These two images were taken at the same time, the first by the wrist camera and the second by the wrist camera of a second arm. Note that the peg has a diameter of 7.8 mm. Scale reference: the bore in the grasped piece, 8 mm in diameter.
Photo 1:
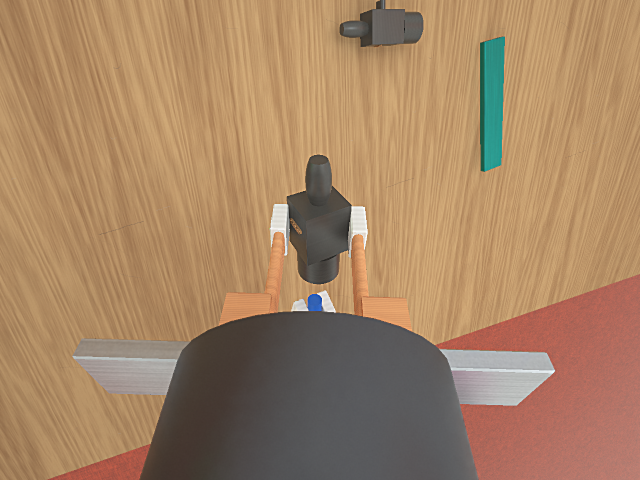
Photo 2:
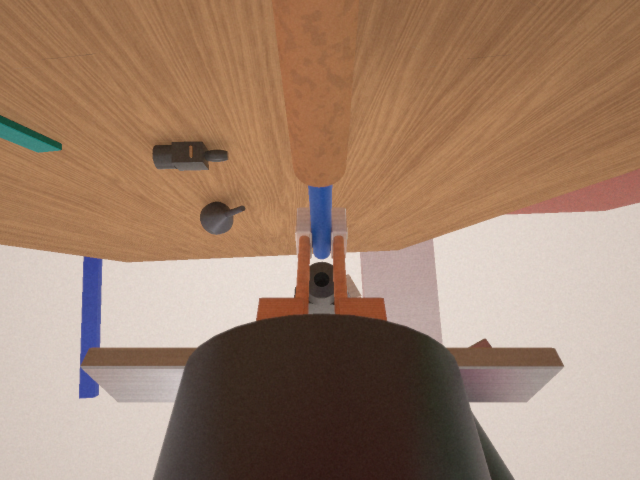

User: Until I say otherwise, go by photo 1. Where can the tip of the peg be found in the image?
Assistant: [314, 299]

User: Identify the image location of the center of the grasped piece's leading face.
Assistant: [318, 268]

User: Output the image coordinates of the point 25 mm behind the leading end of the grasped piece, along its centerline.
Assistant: [318, 228]

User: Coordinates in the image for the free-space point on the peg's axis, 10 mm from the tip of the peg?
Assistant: [315, 288]

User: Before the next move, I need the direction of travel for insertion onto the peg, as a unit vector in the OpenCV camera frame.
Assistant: [-0.03, 0.70, 0.71]

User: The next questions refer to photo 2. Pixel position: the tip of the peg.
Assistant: [321, 251]

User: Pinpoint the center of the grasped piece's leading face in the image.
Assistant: [321, 279]

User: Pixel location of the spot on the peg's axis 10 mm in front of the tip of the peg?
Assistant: [322, 260]

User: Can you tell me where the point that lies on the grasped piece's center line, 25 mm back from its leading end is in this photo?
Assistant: [322, 293]

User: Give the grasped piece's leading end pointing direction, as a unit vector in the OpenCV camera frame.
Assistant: [-0.02, -0.42, -0.91]

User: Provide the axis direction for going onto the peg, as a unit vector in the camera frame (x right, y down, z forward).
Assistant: [-0.02, -0.46, -0.89]

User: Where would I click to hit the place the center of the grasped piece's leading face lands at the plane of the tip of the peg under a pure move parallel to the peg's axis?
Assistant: [320, 256]

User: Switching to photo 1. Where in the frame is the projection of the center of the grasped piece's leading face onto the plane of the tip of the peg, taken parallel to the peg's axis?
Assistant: [317, 302]

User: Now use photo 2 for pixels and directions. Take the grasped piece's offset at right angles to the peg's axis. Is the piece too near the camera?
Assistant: Yes

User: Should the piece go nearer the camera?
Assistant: No

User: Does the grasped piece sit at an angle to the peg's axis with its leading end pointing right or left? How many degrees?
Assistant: 0°

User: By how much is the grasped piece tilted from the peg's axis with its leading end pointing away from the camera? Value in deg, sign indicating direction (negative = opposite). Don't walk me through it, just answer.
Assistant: -3

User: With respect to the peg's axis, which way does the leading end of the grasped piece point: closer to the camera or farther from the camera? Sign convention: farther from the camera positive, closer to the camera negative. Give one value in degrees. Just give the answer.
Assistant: -3

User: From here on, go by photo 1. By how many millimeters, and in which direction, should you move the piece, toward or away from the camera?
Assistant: 1.9 mm away from the camera
